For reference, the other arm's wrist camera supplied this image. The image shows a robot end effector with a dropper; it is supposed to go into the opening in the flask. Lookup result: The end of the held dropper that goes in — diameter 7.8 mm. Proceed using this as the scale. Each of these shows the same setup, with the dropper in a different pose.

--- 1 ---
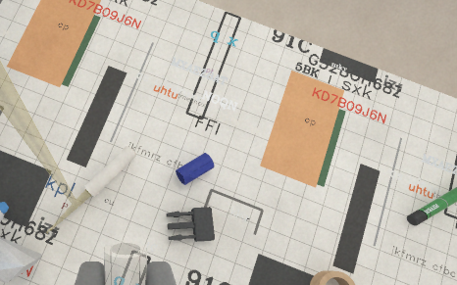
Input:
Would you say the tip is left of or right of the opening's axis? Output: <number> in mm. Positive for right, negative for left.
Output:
-14.3
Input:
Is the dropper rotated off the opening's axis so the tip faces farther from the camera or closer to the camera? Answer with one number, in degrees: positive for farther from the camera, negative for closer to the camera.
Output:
+16
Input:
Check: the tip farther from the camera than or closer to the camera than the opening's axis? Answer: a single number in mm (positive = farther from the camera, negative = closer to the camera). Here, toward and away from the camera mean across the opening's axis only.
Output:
+5.1
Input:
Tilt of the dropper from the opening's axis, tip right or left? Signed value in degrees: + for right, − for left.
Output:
+26
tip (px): (75, 204)
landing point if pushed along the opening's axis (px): (76, 243)
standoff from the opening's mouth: 12.1 mm

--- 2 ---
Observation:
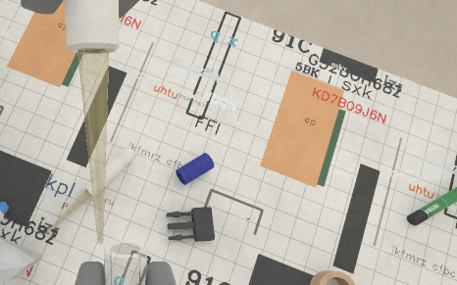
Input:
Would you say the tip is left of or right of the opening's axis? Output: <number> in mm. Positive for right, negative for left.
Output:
-7.1
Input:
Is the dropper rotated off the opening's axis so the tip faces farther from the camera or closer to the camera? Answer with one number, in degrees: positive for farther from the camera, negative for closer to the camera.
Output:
0
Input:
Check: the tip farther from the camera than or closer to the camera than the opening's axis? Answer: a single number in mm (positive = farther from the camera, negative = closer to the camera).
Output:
-1.9
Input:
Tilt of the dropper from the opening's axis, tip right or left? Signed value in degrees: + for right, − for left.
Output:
+1
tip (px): (100, 242)
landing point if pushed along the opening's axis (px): (100, 251)
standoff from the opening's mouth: 2.6 mm

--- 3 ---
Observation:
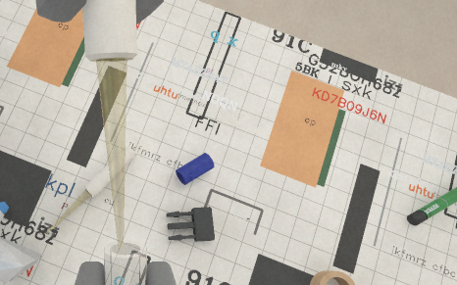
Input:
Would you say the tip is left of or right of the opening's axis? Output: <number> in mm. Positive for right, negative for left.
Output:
-1.3
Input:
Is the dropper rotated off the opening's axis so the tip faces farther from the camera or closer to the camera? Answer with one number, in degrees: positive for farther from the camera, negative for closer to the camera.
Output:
0
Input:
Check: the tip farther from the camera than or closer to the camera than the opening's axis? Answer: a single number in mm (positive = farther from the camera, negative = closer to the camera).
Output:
-0.7
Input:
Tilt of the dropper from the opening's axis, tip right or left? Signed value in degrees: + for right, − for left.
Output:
+2
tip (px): (120, 247)
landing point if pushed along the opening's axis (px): (120, 249)
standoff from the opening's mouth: 0.7 mm

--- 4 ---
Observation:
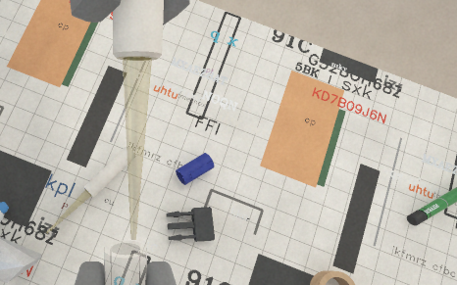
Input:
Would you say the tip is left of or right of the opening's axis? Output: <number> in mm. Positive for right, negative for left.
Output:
+2.4
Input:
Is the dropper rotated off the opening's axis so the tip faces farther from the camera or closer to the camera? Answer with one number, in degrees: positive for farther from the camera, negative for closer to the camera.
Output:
0
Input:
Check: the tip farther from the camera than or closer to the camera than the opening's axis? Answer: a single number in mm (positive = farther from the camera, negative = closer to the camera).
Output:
+3.7
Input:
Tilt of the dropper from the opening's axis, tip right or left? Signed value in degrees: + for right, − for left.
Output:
-1
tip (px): (133, 239)
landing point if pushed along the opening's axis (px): (133, 243)
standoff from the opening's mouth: 1.5 mm

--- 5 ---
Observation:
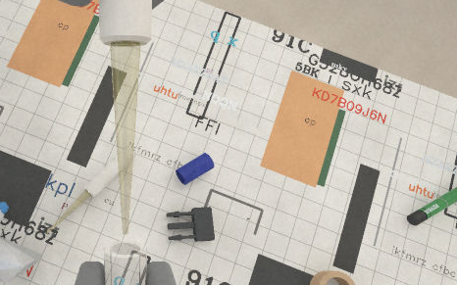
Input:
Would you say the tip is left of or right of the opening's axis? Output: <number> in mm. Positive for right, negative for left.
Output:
0.0
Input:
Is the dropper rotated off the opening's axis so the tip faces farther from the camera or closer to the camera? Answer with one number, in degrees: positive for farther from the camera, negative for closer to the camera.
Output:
0
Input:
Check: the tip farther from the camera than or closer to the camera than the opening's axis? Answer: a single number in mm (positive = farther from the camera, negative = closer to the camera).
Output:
0.0
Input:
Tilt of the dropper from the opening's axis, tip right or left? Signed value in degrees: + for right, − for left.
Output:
0
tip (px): (125, 233)
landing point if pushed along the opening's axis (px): (125, 248)
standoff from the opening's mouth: 4.6 mm

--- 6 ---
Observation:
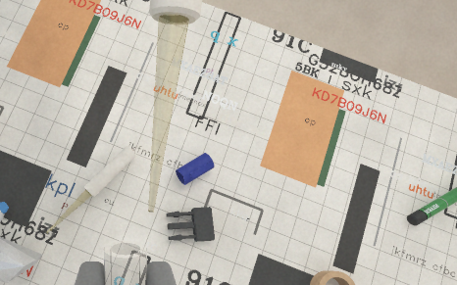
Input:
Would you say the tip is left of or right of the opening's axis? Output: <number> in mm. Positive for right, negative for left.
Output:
+7.2
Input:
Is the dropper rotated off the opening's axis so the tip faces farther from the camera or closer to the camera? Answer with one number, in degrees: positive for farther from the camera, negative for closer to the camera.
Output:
-4
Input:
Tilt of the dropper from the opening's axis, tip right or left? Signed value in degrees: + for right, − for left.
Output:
-6
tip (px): (150, 211)
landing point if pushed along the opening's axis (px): (150, 248)
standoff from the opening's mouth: 11.4 mm

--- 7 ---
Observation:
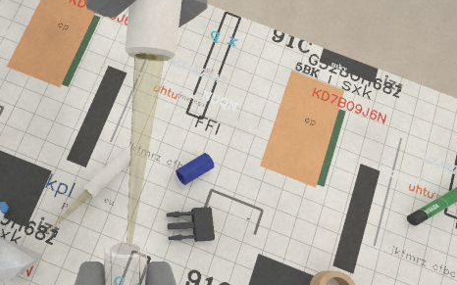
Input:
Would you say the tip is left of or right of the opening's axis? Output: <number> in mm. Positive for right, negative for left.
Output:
+1.1
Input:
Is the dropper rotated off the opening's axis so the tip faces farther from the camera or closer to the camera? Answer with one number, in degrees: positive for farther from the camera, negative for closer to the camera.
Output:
-4
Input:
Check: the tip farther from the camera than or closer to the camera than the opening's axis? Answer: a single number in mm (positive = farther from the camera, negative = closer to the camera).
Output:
-1.9
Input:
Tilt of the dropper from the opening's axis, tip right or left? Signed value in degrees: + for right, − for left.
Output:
-6
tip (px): (129, 244)
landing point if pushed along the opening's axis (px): (129, 251)
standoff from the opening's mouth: 2.0 mm

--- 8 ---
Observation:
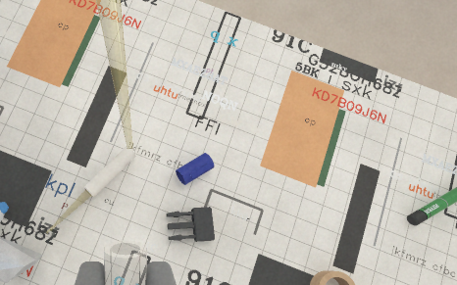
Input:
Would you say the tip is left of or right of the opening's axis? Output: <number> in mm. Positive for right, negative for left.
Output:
+1.3
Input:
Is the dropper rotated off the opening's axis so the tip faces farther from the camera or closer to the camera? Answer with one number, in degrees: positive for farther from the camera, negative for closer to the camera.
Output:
-16
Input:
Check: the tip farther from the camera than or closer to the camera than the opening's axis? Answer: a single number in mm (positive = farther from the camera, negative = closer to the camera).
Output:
-3.0
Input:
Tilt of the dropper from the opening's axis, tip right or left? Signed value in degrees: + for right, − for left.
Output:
+8
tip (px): (130, 148)
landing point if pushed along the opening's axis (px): (129, 252)
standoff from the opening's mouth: 29.6 mm
